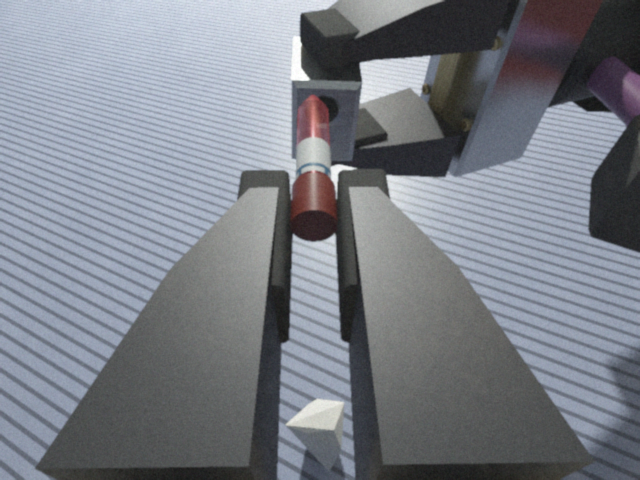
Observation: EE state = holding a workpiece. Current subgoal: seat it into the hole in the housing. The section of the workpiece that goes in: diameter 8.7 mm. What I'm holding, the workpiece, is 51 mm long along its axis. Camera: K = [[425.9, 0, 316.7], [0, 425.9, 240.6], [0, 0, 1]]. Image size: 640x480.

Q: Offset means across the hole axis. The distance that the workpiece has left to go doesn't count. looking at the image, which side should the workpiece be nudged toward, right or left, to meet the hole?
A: right
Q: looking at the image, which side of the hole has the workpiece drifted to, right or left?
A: left
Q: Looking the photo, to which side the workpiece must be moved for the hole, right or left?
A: Right
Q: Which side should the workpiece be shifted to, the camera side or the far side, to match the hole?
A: The far side, 9.9 mm.
